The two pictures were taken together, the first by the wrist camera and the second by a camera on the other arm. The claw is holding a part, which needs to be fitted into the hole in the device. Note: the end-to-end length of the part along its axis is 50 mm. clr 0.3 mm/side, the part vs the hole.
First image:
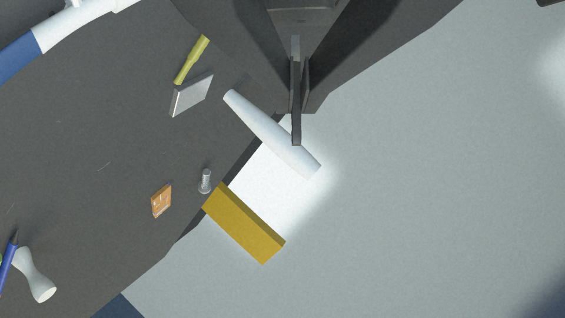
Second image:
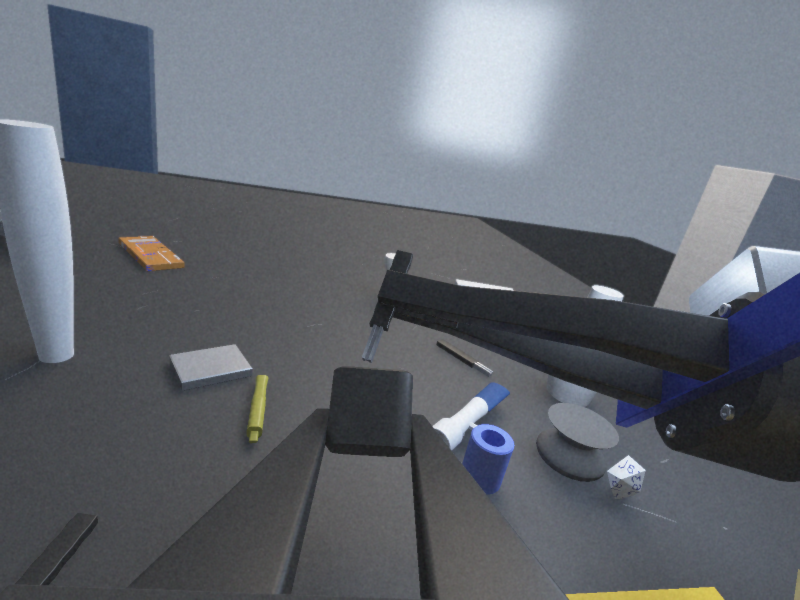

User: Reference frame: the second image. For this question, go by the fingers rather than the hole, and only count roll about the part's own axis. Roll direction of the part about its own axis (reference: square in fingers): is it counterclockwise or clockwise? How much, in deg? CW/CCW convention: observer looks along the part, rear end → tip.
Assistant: Can't tell exactly from this view: somewhere between 26 deg clockwise and 4 deg counterclockwise. I'd look again from closer, or from another side.

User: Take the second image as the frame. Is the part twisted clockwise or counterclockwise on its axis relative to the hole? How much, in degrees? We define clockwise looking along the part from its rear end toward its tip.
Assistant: Hard to tell from this view: probably between 32 deg clockwise and 2 deg clockwise. A closer look or another angle would help.

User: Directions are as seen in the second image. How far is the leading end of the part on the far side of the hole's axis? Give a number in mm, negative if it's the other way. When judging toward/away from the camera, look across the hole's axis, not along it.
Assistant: +3.1

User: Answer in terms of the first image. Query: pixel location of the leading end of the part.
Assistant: [295, 36]

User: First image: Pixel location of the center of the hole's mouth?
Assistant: [301, 21]

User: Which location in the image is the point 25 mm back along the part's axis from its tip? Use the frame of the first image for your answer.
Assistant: [295, 87]

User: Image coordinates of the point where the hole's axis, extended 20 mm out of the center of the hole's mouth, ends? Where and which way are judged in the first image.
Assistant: [302, 62]

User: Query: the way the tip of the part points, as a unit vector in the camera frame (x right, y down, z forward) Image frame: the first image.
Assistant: [0.00, -0.99, 0.12]

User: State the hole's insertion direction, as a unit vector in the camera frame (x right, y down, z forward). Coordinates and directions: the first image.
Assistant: [-0.02, -0.99, -0.14]

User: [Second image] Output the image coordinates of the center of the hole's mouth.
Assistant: [359, 378]

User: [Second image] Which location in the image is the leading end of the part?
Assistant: [366, 360]

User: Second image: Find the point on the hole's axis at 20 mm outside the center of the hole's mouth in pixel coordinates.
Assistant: [364, 327]

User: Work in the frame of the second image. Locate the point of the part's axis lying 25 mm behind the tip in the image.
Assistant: [386, 304]

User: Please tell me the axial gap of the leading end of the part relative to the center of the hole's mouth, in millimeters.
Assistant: 7.9 mm

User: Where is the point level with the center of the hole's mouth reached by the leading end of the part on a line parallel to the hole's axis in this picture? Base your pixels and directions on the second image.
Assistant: [365, 380]

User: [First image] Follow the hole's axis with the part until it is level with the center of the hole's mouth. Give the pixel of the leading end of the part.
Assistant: [294, 20]
